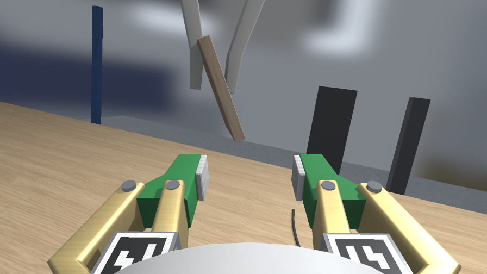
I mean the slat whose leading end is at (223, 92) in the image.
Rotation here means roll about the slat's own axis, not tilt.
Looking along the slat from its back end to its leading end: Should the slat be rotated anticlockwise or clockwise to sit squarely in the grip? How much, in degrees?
27° anticlockwise
